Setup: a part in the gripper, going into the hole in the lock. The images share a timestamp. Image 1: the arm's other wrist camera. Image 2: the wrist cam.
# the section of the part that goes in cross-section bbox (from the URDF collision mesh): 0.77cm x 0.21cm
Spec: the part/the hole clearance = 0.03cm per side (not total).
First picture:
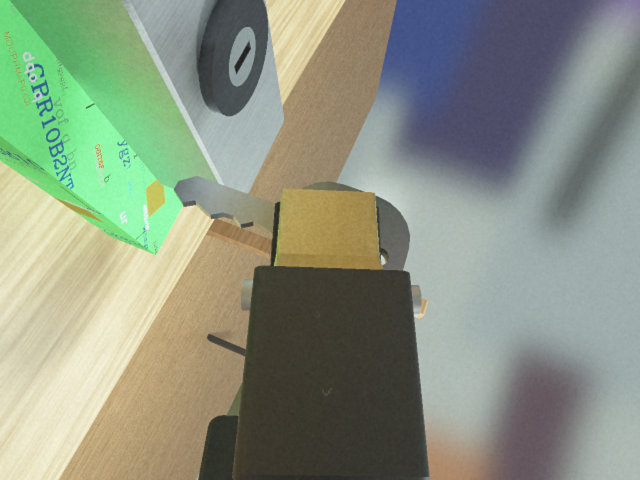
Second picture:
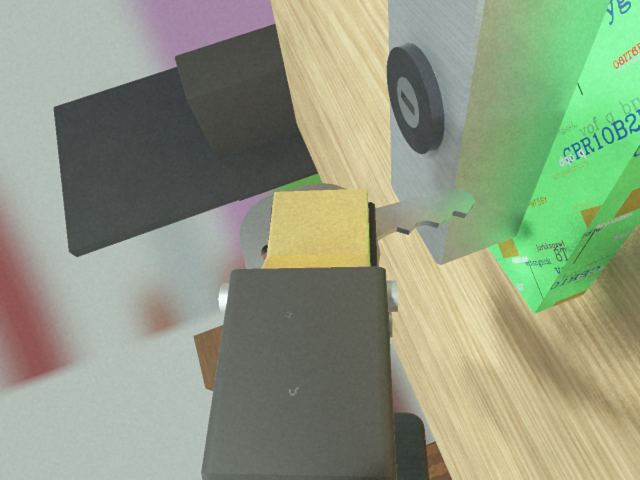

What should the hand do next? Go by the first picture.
Swing the part's tail end 5° nearer to the camera, pivoting on its leading end. Roll it 8° anticlockwise, as seen from its tail end. Move the part 32.4 mm toward the top of the picture and 16.6 mm further from the camera. Then guide it straight in.
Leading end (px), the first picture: (176, 187)
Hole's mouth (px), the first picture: (242, 57)
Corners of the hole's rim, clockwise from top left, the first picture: (249, 39), (250, 48), (236, 74), (233, 66)
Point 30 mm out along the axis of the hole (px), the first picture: (359, 97)
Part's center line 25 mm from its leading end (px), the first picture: (285, 226)
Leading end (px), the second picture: (471, 200)
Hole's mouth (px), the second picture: (407, 102)
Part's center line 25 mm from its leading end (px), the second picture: (365, 229)
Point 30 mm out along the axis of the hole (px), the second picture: (303, 139)
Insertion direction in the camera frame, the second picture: [0.94, -0.34, 0.07]
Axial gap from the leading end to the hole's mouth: 1.6 mm
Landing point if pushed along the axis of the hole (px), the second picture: (478, 197)
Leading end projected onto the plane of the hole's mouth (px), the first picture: (170, 185)
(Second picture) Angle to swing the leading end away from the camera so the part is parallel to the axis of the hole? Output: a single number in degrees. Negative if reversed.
-1
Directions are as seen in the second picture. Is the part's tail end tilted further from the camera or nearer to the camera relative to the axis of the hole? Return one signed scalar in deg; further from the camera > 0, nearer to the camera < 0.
-1
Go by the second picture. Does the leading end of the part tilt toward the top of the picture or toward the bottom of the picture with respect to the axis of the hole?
Down
